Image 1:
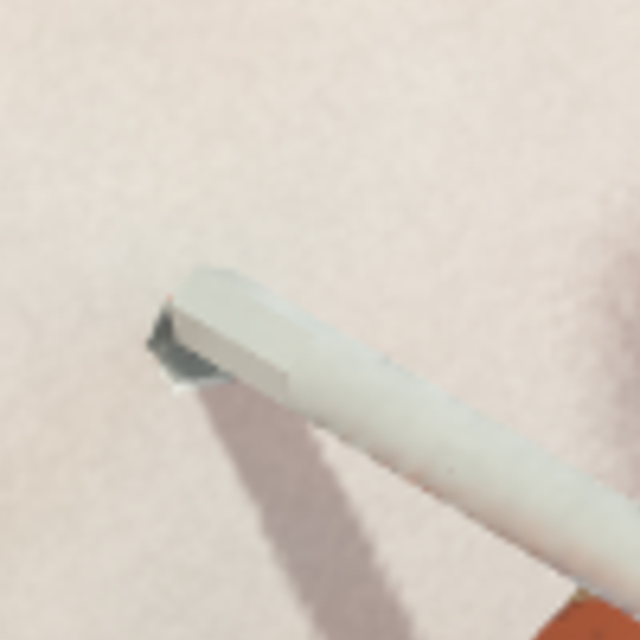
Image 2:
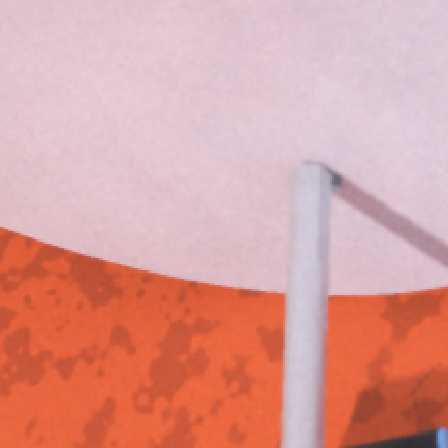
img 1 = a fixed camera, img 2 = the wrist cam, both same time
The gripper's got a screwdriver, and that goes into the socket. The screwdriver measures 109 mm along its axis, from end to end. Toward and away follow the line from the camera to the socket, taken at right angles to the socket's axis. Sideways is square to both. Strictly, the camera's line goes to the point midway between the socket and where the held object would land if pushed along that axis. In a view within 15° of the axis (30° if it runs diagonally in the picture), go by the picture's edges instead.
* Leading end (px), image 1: (202, 303)
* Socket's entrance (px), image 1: (200, 338)
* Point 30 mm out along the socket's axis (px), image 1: (468, 608)
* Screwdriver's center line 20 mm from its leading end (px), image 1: (456, 454)
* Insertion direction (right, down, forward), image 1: [-0.40, -0.31, 0.87]
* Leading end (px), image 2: (311, 172)
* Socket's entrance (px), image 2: (320, 177)
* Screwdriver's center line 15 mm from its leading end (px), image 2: (306, 318)
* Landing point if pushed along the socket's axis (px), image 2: (312, 168)
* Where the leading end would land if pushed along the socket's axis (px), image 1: (199, 300)
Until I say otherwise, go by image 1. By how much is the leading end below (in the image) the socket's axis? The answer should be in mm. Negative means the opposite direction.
-1.2
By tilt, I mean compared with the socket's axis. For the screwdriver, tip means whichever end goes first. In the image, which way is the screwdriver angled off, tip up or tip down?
Tip down
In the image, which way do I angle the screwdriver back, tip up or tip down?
Tip up
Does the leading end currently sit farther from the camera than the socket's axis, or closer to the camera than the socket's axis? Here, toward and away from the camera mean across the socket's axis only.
Closer
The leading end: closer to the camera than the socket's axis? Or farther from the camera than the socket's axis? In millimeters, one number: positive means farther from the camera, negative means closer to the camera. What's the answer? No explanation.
-1.4
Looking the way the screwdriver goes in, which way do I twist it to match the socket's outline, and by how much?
Counterclockwise, 19°
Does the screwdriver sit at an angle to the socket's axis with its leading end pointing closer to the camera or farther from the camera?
Closer
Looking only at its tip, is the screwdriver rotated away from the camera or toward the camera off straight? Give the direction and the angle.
Toward the camera, 6°
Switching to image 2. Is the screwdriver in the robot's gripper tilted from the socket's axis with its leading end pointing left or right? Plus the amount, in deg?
9° left
